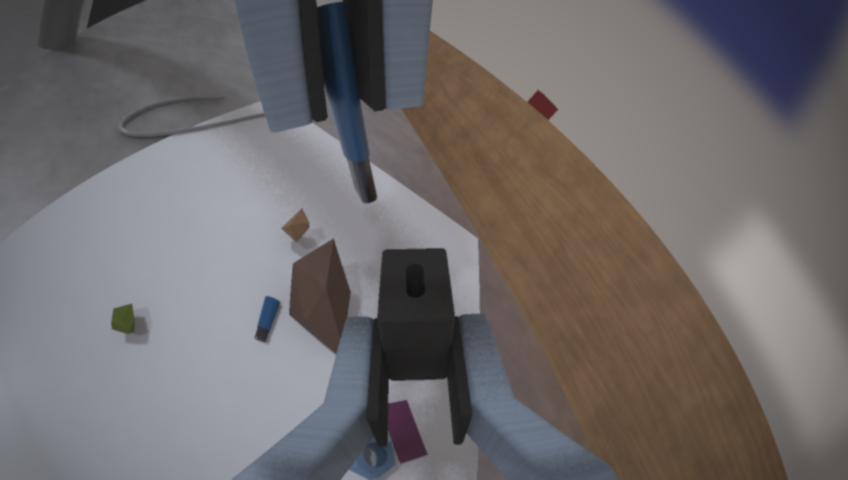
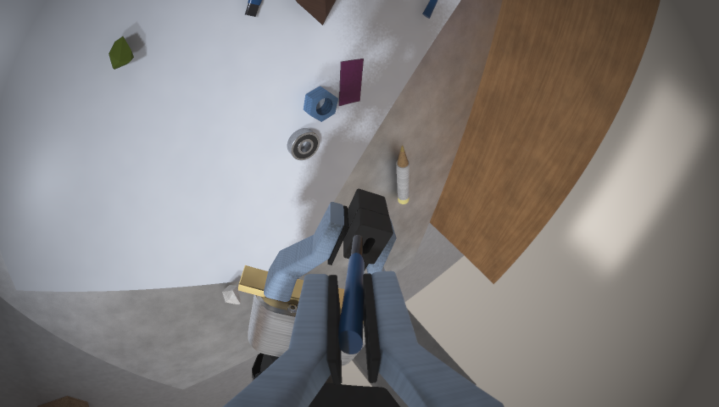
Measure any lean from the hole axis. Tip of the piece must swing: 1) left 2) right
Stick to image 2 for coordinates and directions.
1

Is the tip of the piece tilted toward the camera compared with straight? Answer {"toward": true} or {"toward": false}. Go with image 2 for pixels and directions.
{"toward": false}

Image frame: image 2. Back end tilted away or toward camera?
toward

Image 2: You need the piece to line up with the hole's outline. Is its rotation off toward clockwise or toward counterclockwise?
It's off toward counterclockwise.

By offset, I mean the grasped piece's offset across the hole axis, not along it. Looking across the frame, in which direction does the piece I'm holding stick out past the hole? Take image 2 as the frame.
To the left.

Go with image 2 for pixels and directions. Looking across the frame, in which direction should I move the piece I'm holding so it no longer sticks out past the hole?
To the right.

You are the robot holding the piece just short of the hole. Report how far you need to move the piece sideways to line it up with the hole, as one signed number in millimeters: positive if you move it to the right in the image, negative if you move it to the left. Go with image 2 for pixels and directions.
+3.3 mm

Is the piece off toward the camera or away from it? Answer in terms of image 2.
toward

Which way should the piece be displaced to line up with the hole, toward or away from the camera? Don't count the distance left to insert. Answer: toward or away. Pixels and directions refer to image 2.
away
